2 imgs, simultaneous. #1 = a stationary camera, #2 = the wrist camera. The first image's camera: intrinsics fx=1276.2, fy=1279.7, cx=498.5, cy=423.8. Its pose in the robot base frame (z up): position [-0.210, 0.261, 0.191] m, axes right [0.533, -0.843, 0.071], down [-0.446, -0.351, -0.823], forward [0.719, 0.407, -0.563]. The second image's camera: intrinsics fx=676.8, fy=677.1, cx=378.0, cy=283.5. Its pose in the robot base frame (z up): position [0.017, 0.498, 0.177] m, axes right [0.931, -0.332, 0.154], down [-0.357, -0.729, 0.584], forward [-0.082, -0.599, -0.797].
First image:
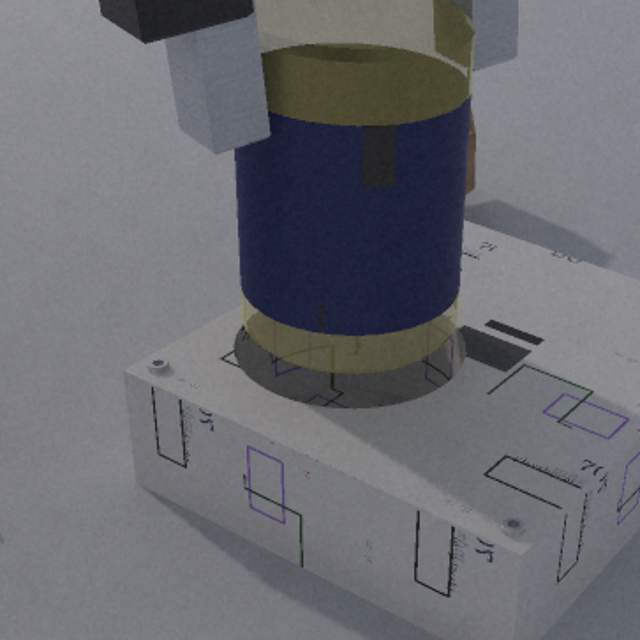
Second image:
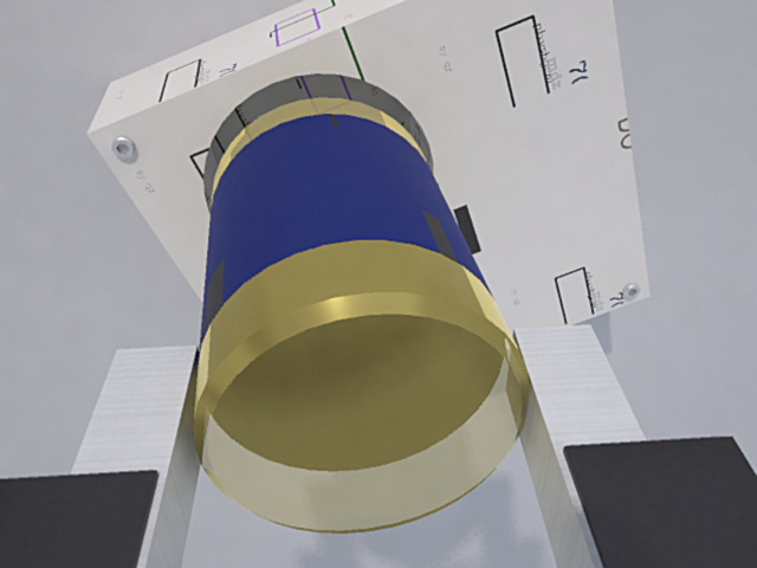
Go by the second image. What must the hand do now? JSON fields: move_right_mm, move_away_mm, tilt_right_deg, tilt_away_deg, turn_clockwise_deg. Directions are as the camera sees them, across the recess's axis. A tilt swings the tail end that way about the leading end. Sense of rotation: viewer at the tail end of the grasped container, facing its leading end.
{"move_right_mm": 0.1, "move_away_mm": 0.1, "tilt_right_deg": 0, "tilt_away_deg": 0, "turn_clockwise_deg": 0}
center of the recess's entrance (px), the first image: (351, 344)
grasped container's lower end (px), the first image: (350, 321)
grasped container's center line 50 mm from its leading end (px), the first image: (352, 118)
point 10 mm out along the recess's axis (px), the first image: (351, 307)
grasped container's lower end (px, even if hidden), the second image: (323, 199)
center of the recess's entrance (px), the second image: (321, 187)
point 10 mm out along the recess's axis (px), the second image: (325, 207)
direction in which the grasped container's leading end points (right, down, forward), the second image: [-0.16, -0.58, 0.80]
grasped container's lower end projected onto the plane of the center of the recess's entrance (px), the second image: (321, 186)
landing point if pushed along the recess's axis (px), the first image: (350, 344)
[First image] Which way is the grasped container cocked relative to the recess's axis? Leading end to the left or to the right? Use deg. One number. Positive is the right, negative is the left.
0
